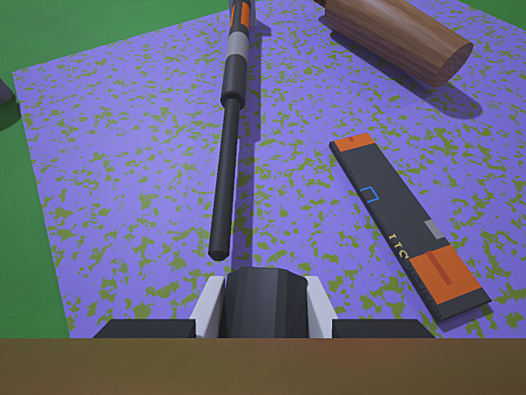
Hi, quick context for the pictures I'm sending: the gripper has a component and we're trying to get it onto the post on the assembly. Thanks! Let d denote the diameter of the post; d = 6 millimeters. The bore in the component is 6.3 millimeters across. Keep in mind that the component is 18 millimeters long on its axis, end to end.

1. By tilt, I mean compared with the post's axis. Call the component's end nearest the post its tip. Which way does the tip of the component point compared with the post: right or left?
Right
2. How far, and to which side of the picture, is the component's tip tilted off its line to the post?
4.9° to the right
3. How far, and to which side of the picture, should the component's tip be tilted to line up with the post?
4.9° to the left
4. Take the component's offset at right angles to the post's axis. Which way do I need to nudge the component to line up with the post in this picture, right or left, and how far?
Left, 14 mm
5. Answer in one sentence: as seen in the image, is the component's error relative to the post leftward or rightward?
Its error is rightward.
